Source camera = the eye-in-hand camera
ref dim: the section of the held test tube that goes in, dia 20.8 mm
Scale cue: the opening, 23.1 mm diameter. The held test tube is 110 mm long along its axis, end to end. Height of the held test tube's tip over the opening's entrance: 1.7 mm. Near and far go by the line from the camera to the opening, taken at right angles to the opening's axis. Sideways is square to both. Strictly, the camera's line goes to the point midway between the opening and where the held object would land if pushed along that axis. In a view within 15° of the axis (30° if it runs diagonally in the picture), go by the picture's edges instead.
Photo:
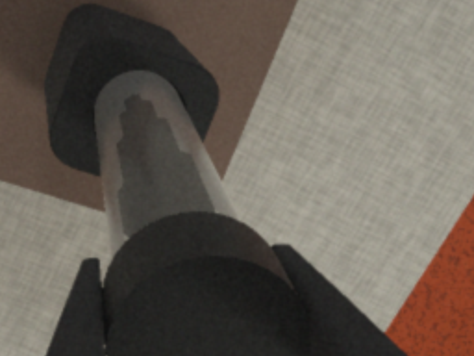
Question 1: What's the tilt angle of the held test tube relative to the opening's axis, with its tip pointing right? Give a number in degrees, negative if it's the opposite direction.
2
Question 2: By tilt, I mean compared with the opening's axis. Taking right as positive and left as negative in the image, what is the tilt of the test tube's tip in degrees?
2°
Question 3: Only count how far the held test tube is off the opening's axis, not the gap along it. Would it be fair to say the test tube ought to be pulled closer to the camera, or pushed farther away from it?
pushed
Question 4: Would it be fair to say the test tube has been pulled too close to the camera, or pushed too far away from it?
pulled
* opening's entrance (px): (140, 119)
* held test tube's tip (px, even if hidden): (137, 112)
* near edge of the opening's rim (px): (119, 77)
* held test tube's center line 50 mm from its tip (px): (158, 183)
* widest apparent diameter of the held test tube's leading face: 79 px
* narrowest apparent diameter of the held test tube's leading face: 75 px
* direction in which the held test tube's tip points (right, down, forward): [-0.04, -0.36, 0.93]
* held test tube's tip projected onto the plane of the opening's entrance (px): (136, 111)
